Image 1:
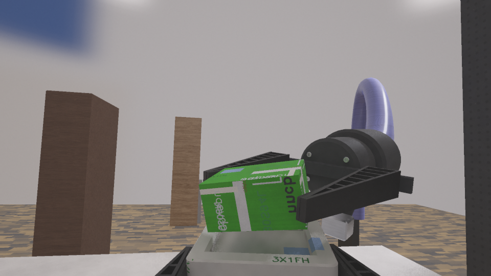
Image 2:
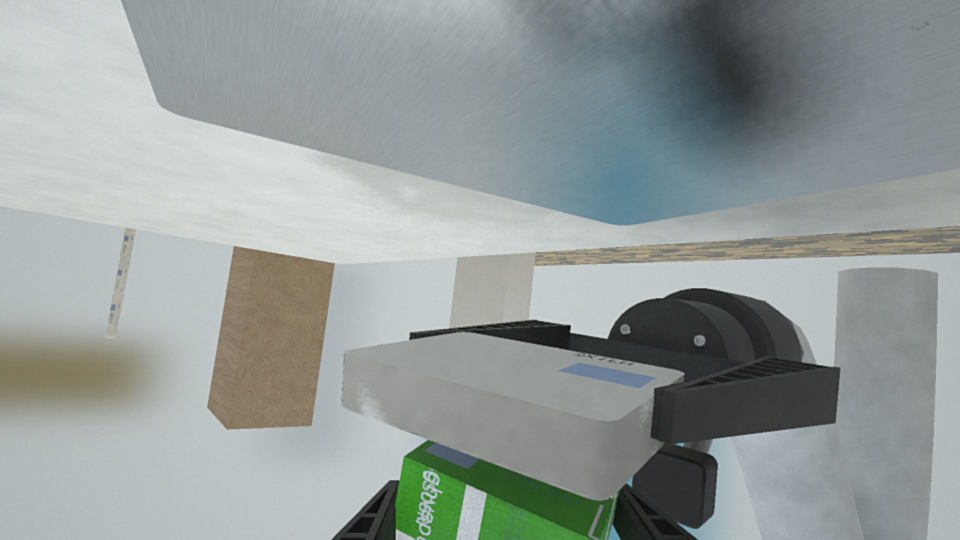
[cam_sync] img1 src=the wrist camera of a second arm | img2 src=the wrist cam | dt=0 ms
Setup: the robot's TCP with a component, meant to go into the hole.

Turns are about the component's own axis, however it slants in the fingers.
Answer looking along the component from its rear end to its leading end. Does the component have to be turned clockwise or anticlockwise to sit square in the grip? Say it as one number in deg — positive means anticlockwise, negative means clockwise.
-25

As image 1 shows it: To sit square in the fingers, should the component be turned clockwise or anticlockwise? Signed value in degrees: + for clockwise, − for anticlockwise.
25

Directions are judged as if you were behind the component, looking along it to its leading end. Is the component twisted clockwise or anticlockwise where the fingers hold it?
Anticlockwise

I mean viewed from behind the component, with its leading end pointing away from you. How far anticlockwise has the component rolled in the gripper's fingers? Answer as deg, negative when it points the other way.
25
